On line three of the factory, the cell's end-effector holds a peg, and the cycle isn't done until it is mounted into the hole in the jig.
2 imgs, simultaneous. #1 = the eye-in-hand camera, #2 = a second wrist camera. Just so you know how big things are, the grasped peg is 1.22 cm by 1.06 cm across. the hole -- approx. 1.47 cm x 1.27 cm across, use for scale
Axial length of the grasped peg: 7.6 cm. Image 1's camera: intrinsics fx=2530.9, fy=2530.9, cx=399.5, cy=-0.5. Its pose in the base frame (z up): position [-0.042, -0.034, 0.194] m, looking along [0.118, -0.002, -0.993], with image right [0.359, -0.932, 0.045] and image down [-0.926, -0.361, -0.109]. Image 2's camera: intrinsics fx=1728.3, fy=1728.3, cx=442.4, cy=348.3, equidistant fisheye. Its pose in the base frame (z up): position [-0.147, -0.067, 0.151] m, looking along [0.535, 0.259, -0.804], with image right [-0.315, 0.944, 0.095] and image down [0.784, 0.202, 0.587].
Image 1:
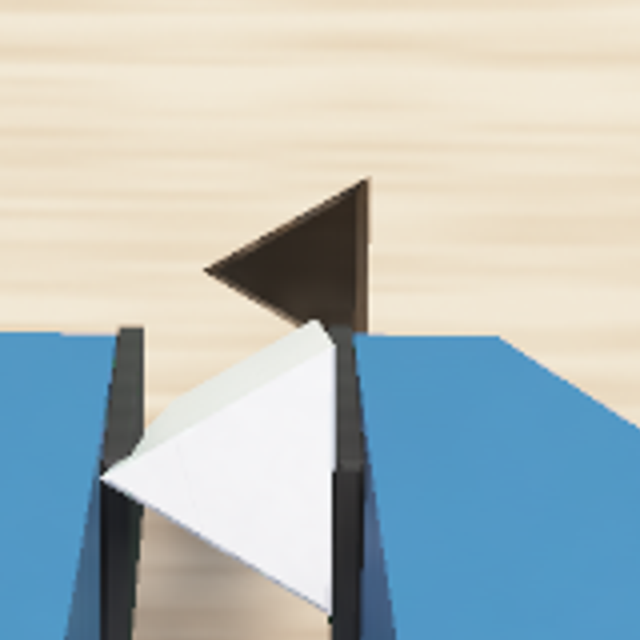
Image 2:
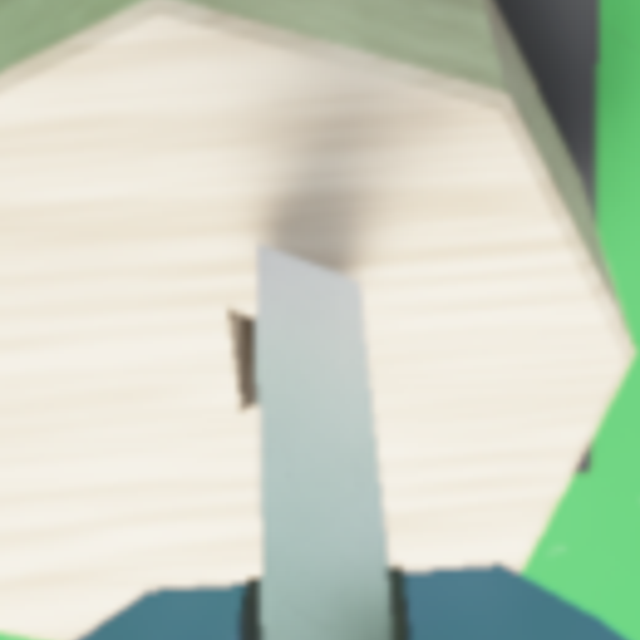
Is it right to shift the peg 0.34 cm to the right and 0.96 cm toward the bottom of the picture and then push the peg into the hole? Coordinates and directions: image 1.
No. That move goes the wrong way. Shift the peg 0.34 cm to the right and 0.96 cm toward the top of the picture. Then push it straight in.
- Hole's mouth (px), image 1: (312, 271)
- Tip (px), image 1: (267, 400)
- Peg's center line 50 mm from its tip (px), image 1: (261, 443)
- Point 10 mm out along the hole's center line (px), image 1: (314, 271)
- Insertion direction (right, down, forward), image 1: [-0.04, 0.11, 0.99]
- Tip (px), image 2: (294, 287)
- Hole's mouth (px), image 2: (271, 358)
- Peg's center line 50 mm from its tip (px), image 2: (311, 628)
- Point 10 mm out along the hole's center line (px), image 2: (273, 415)
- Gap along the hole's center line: 0.10 cm
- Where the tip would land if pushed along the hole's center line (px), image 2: (294, 282)
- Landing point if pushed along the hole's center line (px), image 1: (267, 399)
